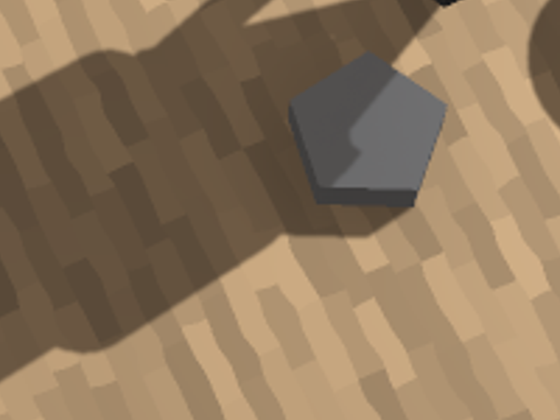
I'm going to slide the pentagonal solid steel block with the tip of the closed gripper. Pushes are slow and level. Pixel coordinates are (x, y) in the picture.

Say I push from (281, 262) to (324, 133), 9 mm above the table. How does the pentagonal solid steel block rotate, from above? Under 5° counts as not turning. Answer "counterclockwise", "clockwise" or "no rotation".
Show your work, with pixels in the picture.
In the picture, it goes mostly up.
The center of mass is at (366, 135).
The push's line passes left of the center of mass.
Pushing up, left of the center of mass, turns it clockwise.
Answer: clockwise
